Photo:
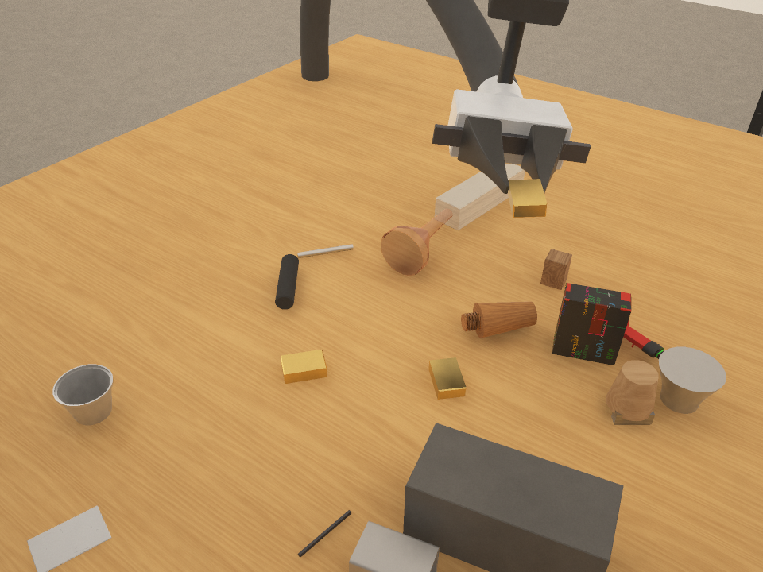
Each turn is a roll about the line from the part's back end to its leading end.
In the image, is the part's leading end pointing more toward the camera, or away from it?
toward

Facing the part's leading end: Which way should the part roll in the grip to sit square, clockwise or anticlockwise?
clockwise
